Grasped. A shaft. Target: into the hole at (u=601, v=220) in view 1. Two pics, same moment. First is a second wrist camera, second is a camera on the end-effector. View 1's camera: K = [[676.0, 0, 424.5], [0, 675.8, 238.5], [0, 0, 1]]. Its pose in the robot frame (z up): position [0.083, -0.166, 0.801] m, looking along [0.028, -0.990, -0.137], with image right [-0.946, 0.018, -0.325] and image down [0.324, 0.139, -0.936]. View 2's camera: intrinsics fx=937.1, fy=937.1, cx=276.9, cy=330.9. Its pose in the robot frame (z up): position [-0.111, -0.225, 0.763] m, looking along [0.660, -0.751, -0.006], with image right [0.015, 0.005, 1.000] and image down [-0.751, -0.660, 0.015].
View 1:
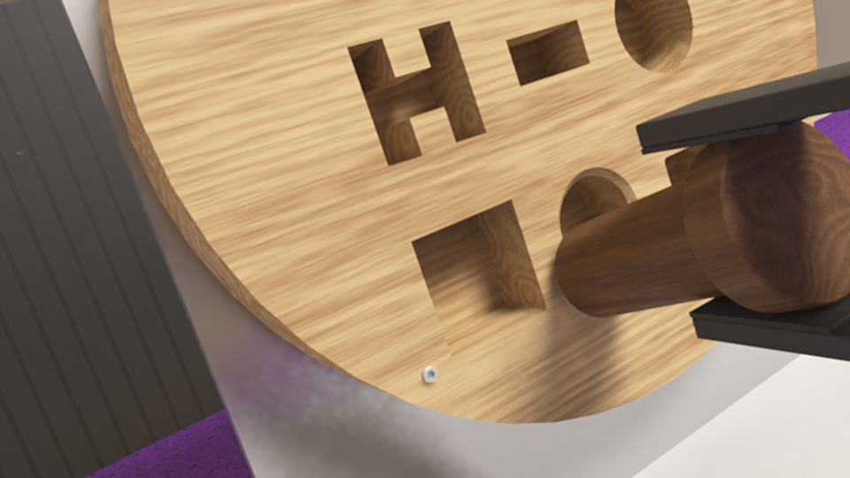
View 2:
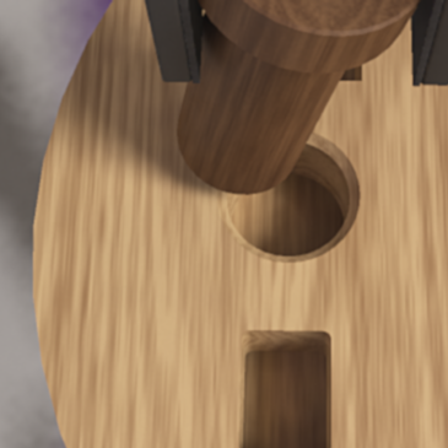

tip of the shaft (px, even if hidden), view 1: (594, 270)
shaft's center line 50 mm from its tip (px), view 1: (734, 228)
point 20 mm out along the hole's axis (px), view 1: (655, 216)
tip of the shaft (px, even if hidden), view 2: (237, 140)
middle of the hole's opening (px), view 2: (288, 194)
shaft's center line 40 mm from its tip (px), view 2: (279, 29)
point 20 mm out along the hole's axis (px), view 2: (289, 154)
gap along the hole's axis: 4 mm
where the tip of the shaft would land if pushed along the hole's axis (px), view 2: (238, 147)
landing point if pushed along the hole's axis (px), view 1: (585, 270)

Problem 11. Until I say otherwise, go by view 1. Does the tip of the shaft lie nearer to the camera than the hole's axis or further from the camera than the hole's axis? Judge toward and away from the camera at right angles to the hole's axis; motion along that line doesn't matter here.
nearer

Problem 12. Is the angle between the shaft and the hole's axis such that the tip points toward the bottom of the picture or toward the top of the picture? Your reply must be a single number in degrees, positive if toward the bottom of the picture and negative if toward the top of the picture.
11

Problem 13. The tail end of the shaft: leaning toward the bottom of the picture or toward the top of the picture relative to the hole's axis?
up

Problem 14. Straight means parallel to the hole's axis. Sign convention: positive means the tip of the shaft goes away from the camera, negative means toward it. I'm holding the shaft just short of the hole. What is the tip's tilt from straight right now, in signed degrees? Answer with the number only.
7
